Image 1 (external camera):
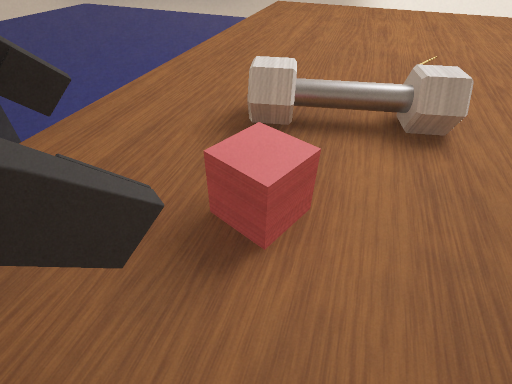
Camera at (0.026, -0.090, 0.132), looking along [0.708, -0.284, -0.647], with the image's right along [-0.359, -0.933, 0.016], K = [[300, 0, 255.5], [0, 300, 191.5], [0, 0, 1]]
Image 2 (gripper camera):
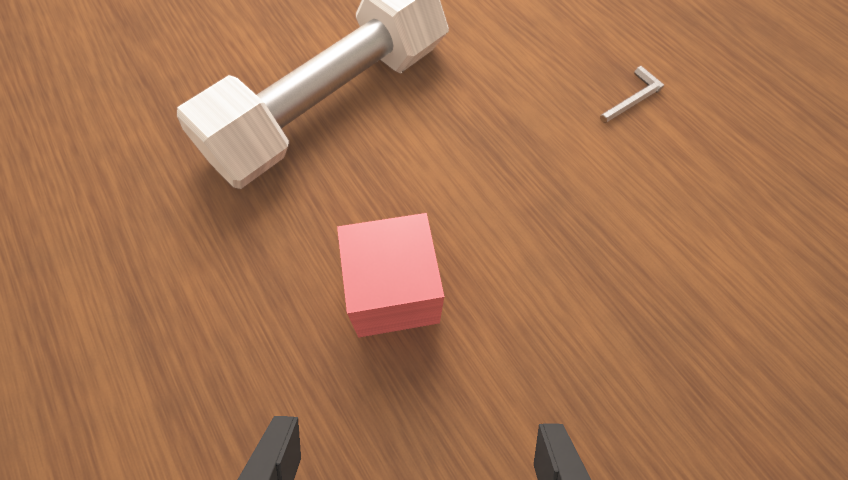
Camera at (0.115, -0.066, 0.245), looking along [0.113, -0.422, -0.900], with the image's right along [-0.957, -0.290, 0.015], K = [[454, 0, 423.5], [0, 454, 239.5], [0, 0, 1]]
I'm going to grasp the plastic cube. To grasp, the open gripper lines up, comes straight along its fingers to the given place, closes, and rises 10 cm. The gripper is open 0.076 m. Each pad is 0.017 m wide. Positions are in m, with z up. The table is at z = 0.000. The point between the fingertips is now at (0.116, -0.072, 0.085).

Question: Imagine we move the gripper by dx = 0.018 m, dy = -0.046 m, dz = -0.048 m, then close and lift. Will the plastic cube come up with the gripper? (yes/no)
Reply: no
